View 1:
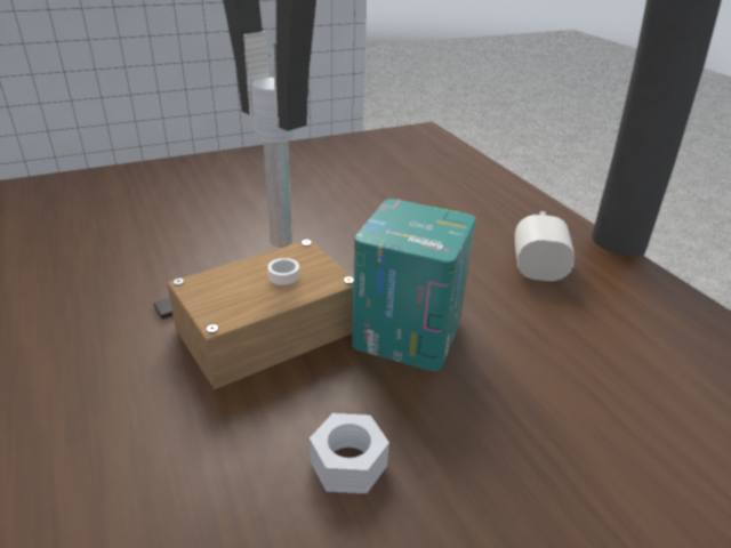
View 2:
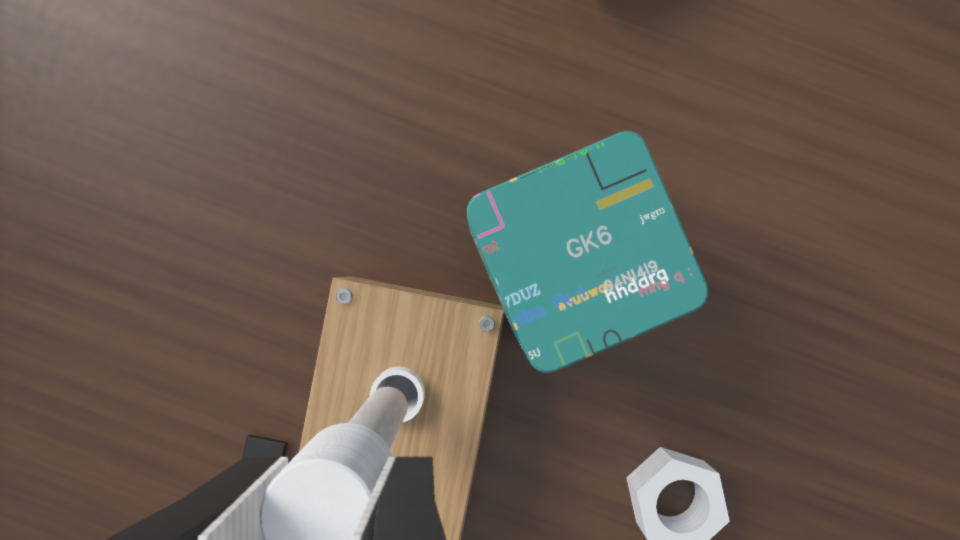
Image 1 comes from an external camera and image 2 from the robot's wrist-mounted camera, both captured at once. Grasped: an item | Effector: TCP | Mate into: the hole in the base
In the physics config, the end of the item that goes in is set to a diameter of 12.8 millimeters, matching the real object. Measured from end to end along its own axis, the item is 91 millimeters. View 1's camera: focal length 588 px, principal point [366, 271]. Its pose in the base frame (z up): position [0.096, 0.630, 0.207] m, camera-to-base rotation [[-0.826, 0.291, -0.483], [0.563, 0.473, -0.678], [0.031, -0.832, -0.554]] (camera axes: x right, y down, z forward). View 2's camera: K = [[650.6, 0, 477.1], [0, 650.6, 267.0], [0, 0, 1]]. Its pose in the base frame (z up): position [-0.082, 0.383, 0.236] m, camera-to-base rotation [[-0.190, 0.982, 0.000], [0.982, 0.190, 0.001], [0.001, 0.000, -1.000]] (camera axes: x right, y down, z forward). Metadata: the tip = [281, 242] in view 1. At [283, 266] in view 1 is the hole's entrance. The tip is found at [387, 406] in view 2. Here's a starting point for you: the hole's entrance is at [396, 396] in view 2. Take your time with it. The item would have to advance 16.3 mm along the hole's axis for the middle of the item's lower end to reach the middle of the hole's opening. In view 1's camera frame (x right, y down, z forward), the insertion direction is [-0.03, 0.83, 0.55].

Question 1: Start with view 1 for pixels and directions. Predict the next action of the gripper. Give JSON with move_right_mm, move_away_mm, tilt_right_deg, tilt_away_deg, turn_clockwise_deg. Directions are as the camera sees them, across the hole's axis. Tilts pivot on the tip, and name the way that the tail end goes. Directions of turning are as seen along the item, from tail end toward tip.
{"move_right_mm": 0.4, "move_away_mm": -0.6, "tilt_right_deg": 0, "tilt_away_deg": 0, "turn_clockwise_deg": 0}
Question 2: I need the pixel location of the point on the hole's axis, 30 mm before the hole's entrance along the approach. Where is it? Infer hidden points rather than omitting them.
[281, 222]
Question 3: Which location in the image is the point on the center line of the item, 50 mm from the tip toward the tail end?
[276, 161]
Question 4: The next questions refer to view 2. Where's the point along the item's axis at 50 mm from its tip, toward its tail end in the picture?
[359, 451]
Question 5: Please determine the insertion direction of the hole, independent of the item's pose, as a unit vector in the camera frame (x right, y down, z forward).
[0.00, 0.00, 1.00]
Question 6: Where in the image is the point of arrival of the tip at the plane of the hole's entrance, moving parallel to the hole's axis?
[394, 396]
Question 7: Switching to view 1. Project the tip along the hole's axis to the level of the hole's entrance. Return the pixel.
[282, 265]
